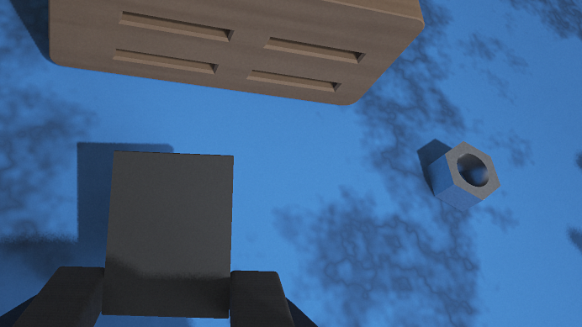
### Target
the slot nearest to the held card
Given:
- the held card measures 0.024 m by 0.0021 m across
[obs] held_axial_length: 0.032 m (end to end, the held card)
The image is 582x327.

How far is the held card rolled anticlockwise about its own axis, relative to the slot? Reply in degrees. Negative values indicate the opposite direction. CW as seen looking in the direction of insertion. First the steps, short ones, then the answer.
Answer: Across its leading end, its midline runs from [114, 151] to [233, 156]
Matched to the slot, that would run from [114, 147] to [230, 160]
So it's rolled about 15° anticlockwise
Answer: 15
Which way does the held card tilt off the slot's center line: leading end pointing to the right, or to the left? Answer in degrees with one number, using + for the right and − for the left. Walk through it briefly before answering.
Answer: Leading end at [174, 154]
30 mm back along its center line: [166, 305]
If it were straight, that would be at [175, 302]
The difference has a component of 9.3 px to the left
At about 5.45 px/mm, that's 9.3 / 5.45 = 1.7 mm
Its tail end leans asin(1.7 / 30) = 3° that way, so its leading end points to the right
Answer: 3
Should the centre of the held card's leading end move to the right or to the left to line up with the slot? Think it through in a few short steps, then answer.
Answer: Leading end at [174, 154], slot at [177, 27]
Gap along the axis ≈ 32.4 mm
Pushed straight in, it lands at [173, 29]
Its miss has a component of 3.3 px to the left
Scale that way ≈ 4.41 px/mm
Offset = 3.3 / 4.41 = 0.7 mm
Answer: right
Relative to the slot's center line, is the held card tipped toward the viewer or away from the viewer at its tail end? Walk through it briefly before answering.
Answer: If it were straight, the held card would be seen about 62° from end-on
It's seen about 75° from end-on
Its tail end leans 75 - 62 = 13° away from the viewer, so its leading end points toward the viewer
Answer: away
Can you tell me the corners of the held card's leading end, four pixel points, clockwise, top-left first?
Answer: [113, 150], [233, 155], [233, 157], [115, 152]
